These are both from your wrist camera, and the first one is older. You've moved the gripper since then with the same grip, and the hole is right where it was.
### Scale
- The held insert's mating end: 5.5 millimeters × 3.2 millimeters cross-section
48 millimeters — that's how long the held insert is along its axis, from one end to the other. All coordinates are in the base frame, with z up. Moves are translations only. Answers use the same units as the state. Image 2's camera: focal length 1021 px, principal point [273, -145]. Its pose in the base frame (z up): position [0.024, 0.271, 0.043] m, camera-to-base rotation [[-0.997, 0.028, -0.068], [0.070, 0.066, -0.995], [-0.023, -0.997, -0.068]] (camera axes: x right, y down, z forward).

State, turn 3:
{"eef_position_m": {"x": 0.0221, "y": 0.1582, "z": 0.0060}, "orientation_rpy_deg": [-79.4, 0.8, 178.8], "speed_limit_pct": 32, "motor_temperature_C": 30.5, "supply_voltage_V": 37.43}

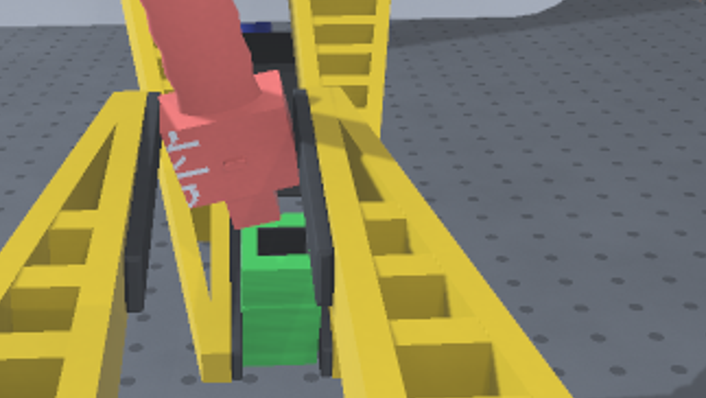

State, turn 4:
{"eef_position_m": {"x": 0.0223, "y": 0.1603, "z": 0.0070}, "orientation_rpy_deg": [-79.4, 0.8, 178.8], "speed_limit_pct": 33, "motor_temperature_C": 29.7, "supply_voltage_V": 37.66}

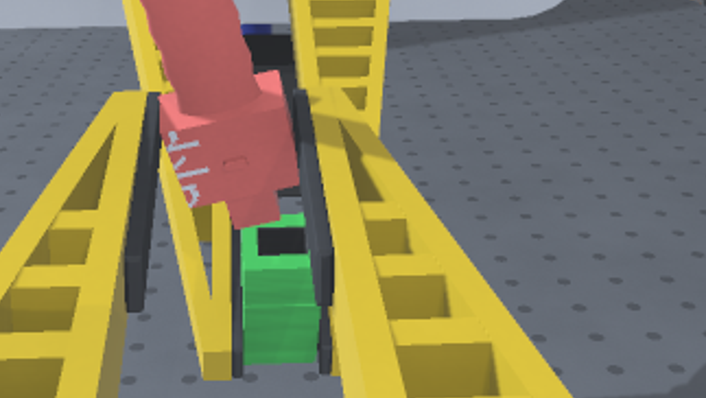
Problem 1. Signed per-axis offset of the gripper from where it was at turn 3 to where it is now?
{"x": 0.0002, "y": 0.0021, "z": 0.0010}

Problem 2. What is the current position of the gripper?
{"x": 0.0223, "y": 0.1603, "z": 0.0070}
